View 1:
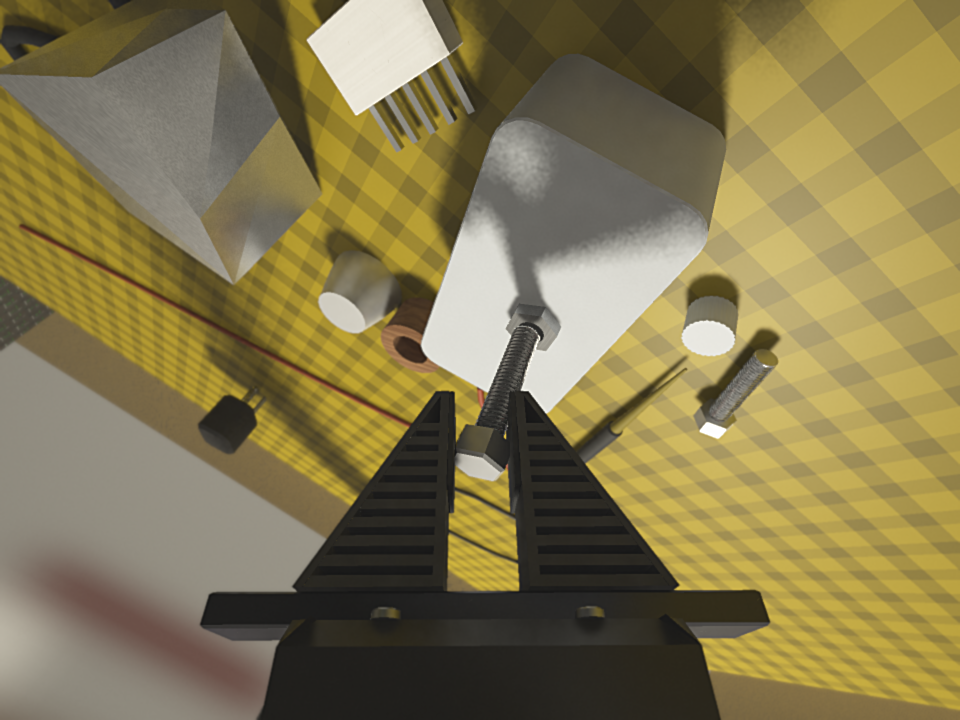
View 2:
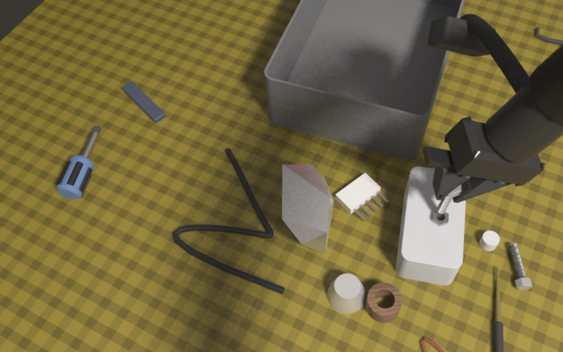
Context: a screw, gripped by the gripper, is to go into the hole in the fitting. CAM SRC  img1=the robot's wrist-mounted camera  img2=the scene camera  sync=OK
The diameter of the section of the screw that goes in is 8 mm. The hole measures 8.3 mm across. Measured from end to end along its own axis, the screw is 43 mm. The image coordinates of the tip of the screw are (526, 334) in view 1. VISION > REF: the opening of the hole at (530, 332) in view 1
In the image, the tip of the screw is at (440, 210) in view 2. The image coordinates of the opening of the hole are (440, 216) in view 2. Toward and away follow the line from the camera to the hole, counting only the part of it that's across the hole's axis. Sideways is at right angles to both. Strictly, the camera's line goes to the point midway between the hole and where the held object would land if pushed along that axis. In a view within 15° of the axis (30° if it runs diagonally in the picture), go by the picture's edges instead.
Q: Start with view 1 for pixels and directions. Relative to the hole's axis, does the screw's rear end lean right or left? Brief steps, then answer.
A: Tip at (526, 334)
30 mm back along its center line: (493, 420)
If it were straight, that would be at (486, 416)
The difference has a component of 8.4 px right
At about 4.0 px/mm, that's 8.4 / 4.0 = 2.1 mm
Its rear end leans asin(2.1 / 30) = 4° that way, so its tip points left
Final answer: right

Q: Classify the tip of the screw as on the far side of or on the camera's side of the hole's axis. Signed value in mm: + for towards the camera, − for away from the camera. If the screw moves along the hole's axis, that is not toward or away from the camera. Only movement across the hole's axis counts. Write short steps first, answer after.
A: View 1: tip at (526, 334), hole at (530, 332)
View 2: tip at (440, 210), hole at (440, 216)
Let g be the gap along the axis, d the offset away from view 1's camera, and s the offset to the right in view 1
s ≈ -0.8 mm
In view 1 it looks 1.1 mm out along the axis: 0.75 g + 0.66 d = 1.1
In view 2 it looks 5.6 mm out along the axis: 0.52 g - 0.81 d + 0.28 s = 5.6
Solving: g = 5.0 mm, d = -4.0 mm
Final answer: 4.0
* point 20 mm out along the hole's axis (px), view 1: (506, 381)
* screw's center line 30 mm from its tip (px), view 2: (449, 193)
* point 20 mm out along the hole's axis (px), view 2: (445, 205)
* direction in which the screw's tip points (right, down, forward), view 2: [-0.02, 0.52, 0.85]
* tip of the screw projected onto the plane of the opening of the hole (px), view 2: (439, 212)
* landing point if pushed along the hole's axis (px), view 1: (532, 323)
